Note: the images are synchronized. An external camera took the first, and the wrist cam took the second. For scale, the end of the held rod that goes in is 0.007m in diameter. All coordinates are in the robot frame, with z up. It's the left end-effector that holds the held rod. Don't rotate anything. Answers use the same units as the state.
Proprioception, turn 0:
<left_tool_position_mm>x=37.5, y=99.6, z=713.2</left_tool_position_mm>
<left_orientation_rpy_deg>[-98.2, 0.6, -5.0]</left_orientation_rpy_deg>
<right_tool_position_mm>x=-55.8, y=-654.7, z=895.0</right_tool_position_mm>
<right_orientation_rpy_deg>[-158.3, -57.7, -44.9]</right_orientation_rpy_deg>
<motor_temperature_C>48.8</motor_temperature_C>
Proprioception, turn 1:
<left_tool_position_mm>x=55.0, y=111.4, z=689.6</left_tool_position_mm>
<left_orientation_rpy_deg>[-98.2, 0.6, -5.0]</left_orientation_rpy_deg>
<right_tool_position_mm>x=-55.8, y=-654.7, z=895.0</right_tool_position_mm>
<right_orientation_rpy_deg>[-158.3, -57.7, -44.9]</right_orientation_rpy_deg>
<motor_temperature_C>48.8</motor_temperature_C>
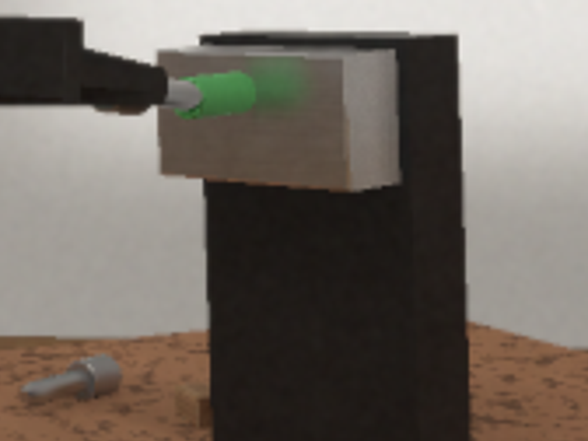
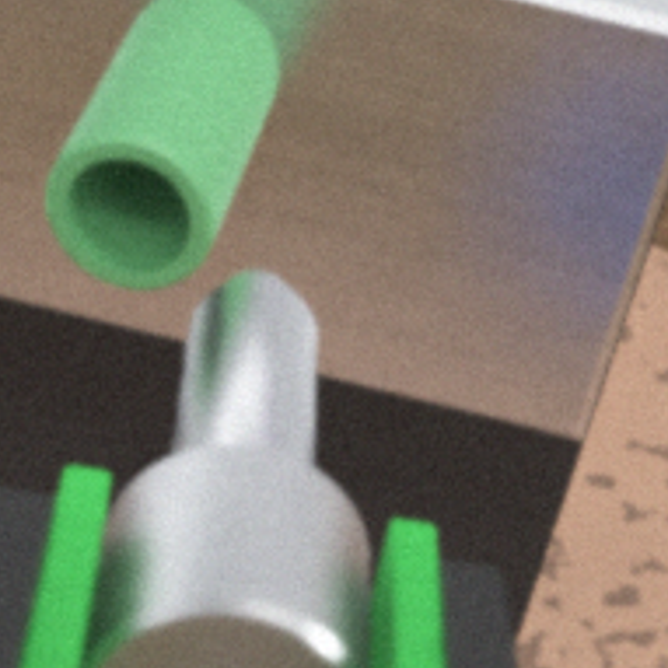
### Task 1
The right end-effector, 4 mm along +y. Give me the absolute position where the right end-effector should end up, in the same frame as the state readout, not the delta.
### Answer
x=-55.8, y=-650.7, z=895.0
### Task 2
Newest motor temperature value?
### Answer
48.8 C
